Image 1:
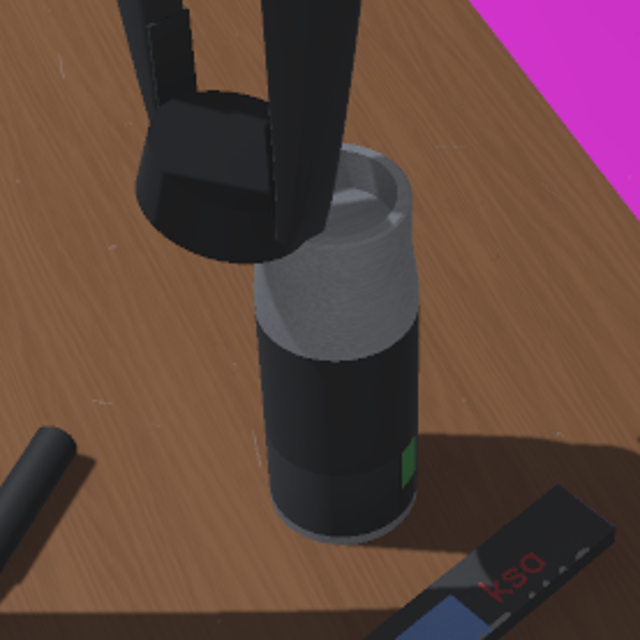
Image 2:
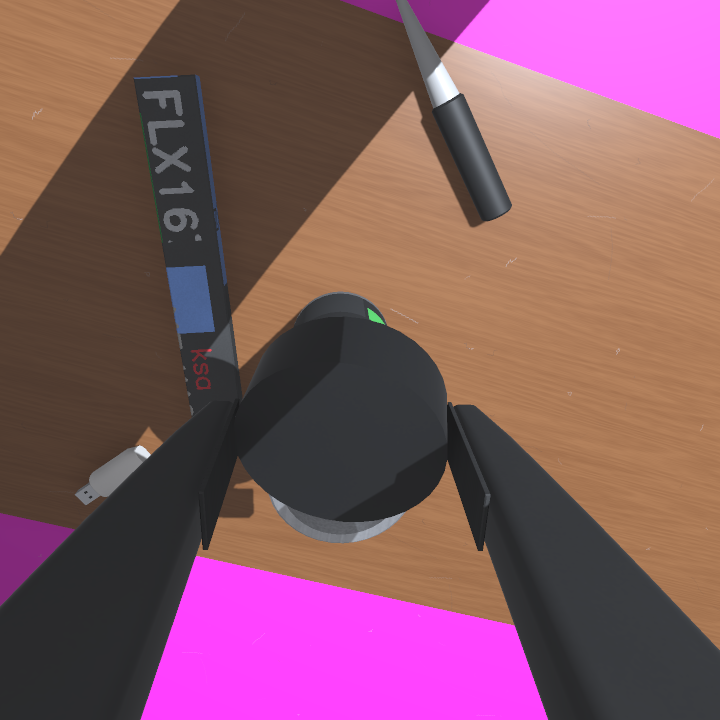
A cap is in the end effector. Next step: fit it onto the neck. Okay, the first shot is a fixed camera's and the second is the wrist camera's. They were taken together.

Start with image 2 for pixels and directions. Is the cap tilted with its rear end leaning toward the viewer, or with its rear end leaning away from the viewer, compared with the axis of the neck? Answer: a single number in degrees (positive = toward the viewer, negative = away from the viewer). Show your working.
Leading end at (349, 399)
10 mm back along its center line: (343, 427)
If it were straight, that would be at (350, 418)
The difference has a component of 9.3 px away from the viewer
At about 4.01 px/mm, that's 9.3 / 4.01 = 2.3 mm
Its rear end leans asin(2.3 / 10) = 13° that way, so its leading end points toward the viewer
=> -13

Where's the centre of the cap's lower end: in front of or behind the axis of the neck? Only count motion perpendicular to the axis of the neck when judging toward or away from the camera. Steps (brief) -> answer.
Image 2: leading end at (349, 399), neck at (341, 483)
Image 1: leading end at (225, 201), neck at (333, 192)
Let g be the gap along the axis, d the offset away from image 2's camera, and s the offset to the right in image 2
s ≈ 2.4 mm
In image 2 it looks -19.5 mm out along the axis: 0.55 g + 0.83 d - 0.01 s = -19.5
In image 1 it looks -27.4 mm across the axis (right is positive): 0.78 d - 0.63 s = -27.4
Solving: g = 14.7 mm, d = -33.2 mm
=> in front

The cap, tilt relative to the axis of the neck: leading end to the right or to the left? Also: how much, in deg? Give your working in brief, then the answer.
Leading end at (349, 399)
10 mm back along its center line: (343, 427)
If it were straight, that would be at (350, 418)
The difference has a component of 6.8 px to the left
At about 4.5 px/mm, that's 6.8 / 4.5 = 1.5 mm
Its rear end leans asin(1.5 / 10) = 9° that way, so its leading end points to the right
=> right, 9°
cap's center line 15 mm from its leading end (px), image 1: (237, 157)
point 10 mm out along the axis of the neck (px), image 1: (331, 164)
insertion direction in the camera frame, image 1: [-0.03, 0.67, 0.74]
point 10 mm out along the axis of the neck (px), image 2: (342, 505)
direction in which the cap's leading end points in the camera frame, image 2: [0.12, -0.56, 0.82]
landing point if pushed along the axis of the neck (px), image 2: (348, 375)
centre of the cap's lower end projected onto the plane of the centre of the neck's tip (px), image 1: (229, 244)
